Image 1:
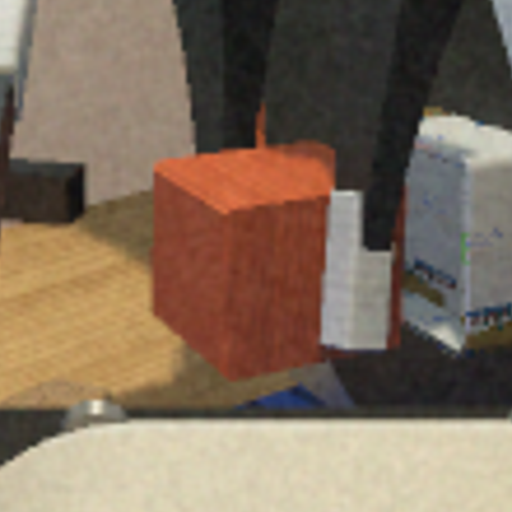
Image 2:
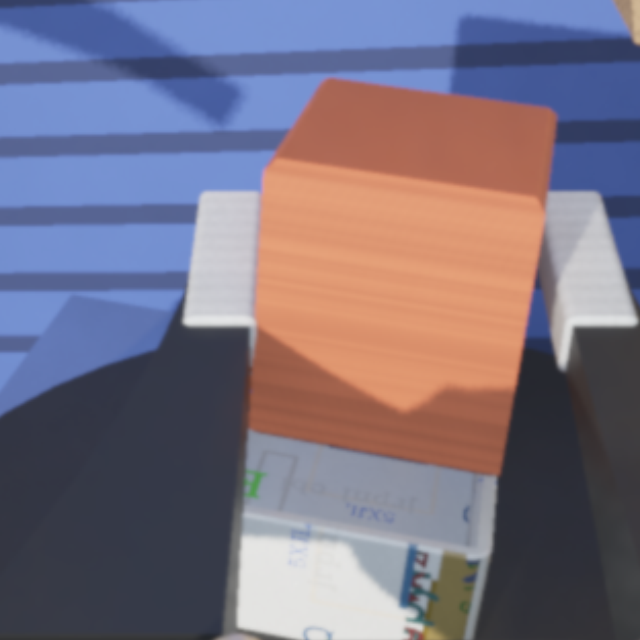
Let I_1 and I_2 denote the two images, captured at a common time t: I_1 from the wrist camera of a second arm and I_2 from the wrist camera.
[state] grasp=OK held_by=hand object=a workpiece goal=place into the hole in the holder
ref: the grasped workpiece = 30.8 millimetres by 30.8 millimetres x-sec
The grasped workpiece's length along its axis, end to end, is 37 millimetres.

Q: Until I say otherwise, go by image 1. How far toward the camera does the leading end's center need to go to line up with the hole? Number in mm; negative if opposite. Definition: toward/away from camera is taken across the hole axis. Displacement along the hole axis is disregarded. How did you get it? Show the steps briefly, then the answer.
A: Image 1: leading end at [360, 237], hole at [407, 233]
Image 2: leading end at [391, 392], hole at [356, 441]
Let g be the gap along the axis, d the offset away from image 1's camera, and s the offset downward in image 1
s ≈ -0.6 mm
In image 1 it looks 9.0 mm out along the axis: 0.84 g + 0.54 d = 9.0
In image 2 it looks 3.6 mm across the axis (right is positive): 0.95 d - 0.3 s = 3.6
Solving: g = 8.4 mm, d = 3.6 mm
So: 3.6
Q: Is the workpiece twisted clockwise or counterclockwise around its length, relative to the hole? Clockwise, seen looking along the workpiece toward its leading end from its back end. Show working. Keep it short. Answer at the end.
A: Across its leading end, its midline runs from [357, 308] to [363, 166]
Matched to the hole, that would run from [359, 309] to [361, 165]
So it's rolled about 2° clockwise
So: clockwise
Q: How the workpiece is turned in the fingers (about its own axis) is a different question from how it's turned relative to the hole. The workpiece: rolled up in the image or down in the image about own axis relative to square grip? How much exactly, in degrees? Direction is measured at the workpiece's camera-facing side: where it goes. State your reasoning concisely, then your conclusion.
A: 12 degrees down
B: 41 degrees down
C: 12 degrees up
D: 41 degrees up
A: Across its leading end, its midline runs from [357, 308] to [363, 166]
Square in the fingers, that would run from [366, 312] to [354, 163]
So it's rolled about 12° down in the image
So: A
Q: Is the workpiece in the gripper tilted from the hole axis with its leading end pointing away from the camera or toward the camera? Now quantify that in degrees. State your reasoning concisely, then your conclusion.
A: Leading end at [360, 237]
30 mm back along its center line: [221, 260]
If it were straight, that would be at [219, 261]
The difference has a component of 1.9 px toward the camera
At about 2.3 px/mm, that's 1.9 / 2.3 = 0.8 mm
Its back end leans asin(0.8 / 30) = 2° that way, so its leading end points away from the camera
So: away, 2 degrees
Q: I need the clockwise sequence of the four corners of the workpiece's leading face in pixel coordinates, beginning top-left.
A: [322, 147], [407, 187], [400, 336], [318, 283]
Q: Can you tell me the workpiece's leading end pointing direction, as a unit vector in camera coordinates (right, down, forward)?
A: [0.90, -0.06, 0.44]
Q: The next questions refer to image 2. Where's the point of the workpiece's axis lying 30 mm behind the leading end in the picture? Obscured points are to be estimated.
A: [415, 186]
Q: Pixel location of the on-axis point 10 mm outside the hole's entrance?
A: [365, 379]
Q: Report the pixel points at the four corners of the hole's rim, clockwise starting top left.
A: [262, 357], [485, 397], [471, 543], [206, 493]
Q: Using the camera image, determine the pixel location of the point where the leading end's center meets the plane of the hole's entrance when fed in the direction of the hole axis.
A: [383, 443]
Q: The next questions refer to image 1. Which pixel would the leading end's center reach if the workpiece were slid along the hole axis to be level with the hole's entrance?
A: [396, 231]
